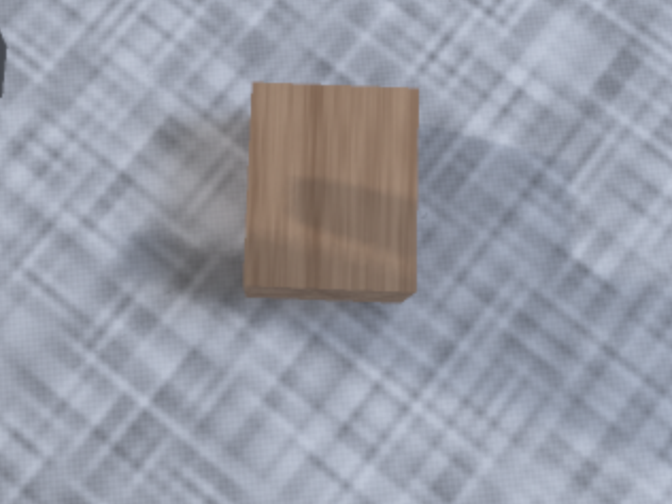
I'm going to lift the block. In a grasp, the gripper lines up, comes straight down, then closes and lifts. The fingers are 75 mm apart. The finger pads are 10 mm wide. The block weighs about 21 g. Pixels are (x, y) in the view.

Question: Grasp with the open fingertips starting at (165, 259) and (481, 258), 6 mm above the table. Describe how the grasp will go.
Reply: It's held firmly, and lifts cleanly.
